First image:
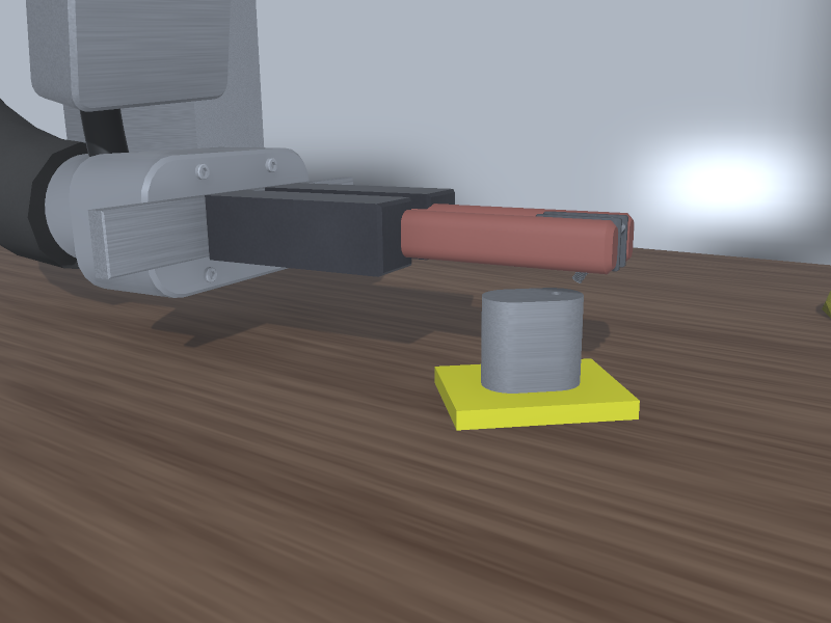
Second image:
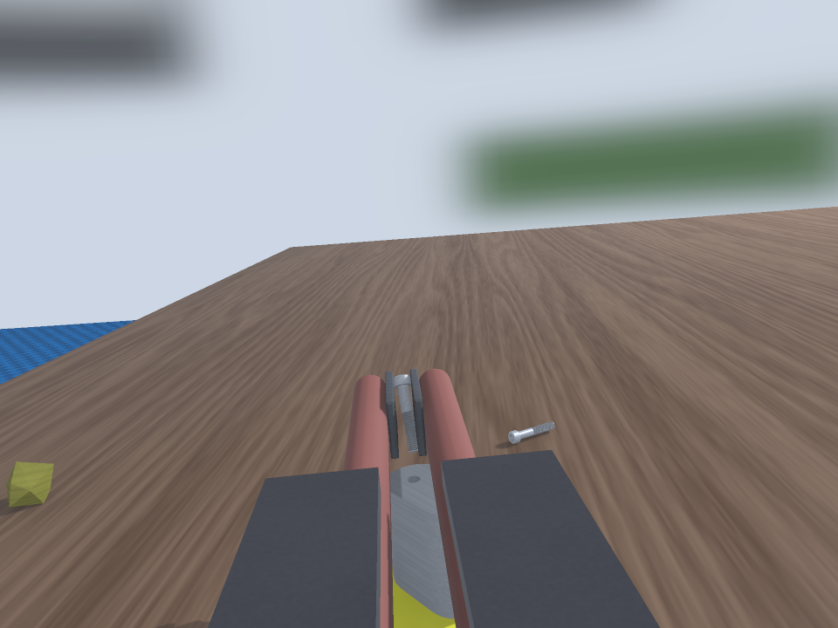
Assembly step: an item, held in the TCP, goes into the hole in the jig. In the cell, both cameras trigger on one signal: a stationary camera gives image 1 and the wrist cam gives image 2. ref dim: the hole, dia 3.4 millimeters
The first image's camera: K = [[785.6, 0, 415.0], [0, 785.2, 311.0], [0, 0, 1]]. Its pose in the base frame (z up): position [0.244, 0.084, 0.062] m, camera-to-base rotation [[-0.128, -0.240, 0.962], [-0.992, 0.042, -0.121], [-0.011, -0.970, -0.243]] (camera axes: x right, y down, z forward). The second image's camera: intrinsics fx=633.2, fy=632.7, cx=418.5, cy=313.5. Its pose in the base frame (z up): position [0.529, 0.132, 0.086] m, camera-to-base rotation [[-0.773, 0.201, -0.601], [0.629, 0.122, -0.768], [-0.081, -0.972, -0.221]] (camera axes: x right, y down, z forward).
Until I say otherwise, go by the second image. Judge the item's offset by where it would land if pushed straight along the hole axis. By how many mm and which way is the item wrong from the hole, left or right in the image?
0.9 mm right
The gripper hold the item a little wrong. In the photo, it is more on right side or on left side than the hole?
Right side
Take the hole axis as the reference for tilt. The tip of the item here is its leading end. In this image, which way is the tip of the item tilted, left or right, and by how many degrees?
Right, 5 degrees
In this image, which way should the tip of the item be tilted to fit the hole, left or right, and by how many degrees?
Left, 5 degrees
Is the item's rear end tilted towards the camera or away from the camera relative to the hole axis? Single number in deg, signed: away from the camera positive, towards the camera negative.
32
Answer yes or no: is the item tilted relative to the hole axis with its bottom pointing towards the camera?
Yes
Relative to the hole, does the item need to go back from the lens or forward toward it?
Forward toward the lens, 5.8 mm.
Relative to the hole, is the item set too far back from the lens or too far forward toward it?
Too far back from the lens, 5.8 mm.
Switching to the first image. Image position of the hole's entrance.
(556, 293)
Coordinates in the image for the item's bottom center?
(576, 280)
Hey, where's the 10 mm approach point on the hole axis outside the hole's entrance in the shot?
(557, 257)
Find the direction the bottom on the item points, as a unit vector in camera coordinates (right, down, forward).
[-0.50, 0.78, 0.38]
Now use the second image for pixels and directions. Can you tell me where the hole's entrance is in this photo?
(413, 479)
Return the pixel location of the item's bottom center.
(414, 451)
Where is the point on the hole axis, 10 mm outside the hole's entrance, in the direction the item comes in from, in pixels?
(409, 440)
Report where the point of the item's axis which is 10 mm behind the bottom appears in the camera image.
(407, 411)
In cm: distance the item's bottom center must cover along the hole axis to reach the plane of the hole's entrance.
0.43 cm
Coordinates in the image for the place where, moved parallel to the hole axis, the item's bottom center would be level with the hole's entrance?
(416, 467)
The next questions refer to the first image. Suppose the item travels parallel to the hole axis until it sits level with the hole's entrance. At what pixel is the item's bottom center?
(575, 296)
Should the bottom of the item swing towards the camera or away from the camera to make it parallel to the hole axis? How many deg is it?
5 deg towards
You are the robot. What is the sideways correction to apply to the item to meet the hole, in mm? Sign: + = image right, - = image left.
-5.3 mm
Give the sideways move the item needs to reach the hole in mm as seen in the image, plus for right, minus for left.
-5.3 mm
